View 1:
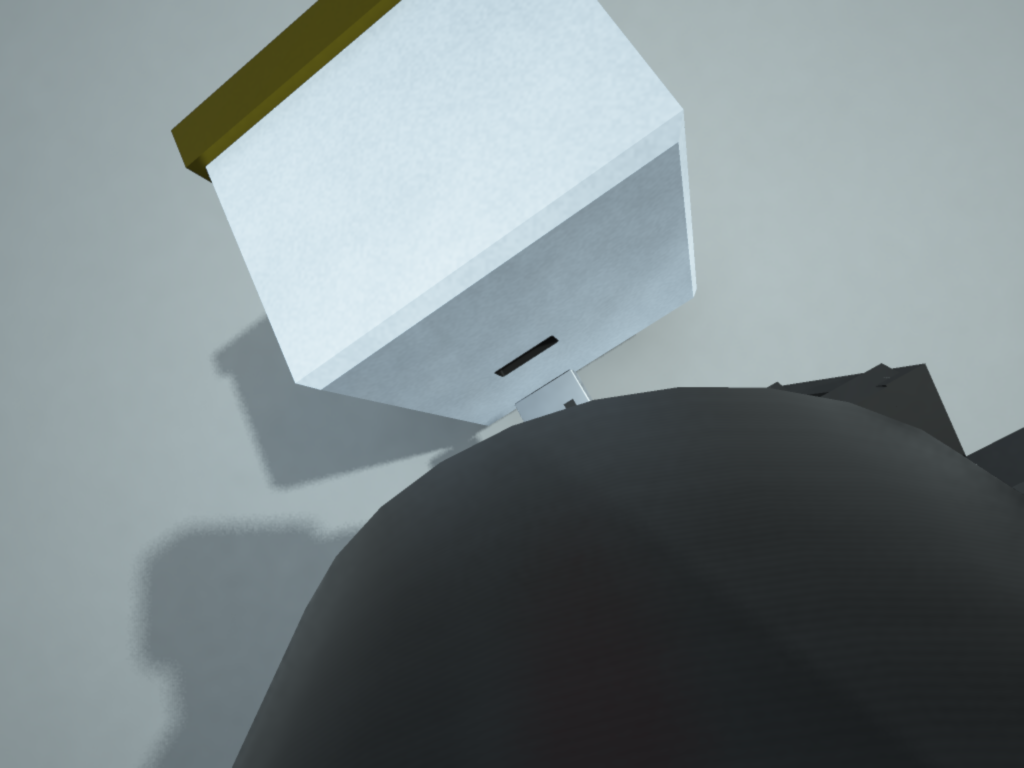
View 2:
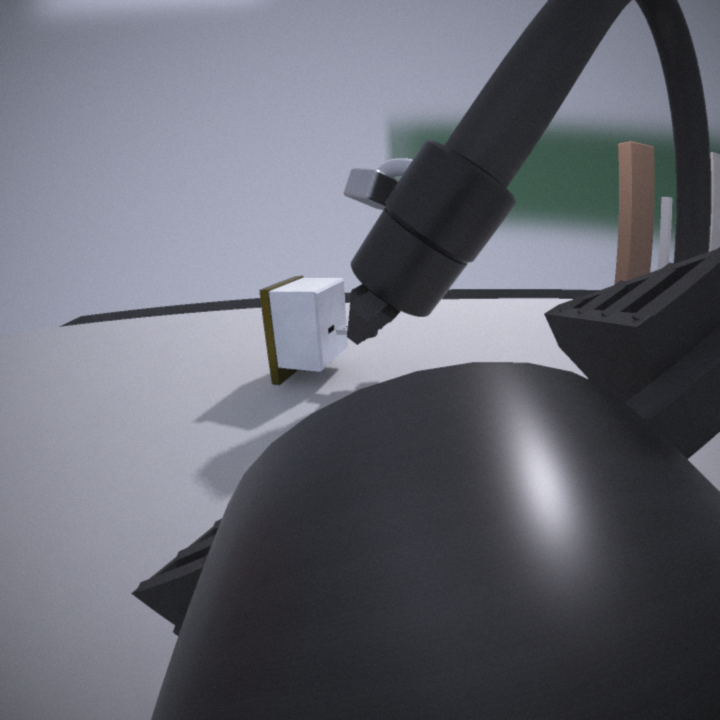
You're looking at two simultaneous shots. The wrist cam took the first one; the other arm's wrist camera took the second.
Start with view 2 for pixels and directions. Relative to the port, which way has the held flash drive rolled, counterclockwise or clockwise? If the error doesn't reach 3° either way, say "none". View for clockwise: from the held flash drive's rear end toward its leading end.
none

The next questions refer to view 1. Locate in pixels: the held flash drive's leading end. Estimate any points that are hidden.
[545, 387]

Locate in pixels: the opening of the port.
[526, 356]

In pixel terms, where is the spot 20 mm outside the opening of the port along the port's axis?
[581, 453]

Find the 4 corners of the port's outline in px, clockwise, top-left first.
[493, 372], [552, 334], [559, 341], [502, 377]

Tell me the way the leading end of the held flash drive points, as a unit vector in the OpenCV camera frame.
[-0.46, -0.84, 0.29]

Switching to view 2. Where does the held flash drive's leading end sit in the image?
[339, 329]

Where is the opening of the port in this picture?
[331, 329]

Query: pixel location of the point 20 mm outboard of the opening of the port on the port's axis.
[354, 330]

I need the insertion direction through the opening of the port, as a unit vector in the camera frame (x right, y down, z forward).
[-0.94, -0.08, 0.33]

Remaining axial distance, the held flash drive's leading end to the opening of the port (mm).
7 mm

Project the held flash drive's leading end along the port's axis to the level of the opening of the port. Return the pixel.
[331, 329]

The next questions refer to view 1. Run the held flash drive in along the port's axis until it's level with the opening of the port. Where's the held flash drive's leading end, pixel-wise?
[527, 356]
